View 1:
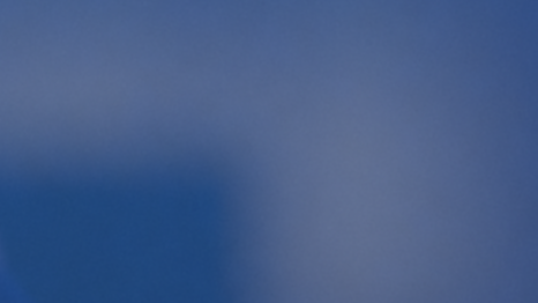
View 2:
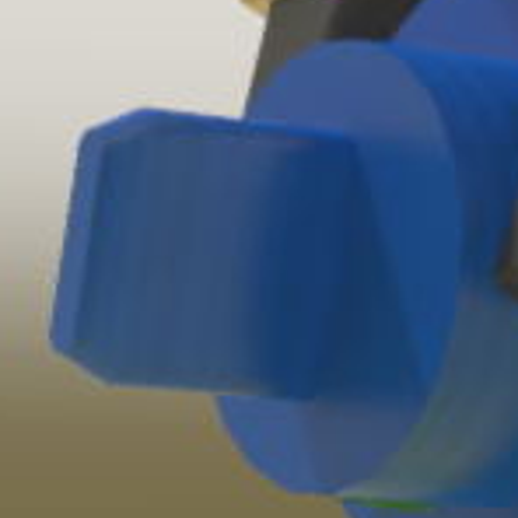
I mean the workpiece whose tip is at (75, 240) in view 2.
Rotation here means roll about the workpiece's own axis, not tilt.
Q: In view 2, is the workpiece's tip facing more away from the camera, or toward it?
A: toward
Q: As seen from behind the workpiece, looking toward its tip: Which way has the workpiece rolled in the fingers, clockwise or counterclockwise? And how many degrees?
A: counterclockwise, 15°
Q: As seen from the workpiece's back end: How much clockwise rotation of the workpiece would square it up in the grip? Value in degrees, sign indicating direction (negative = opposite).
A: 15
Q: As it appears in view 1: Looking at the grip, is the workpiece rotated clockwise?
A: no
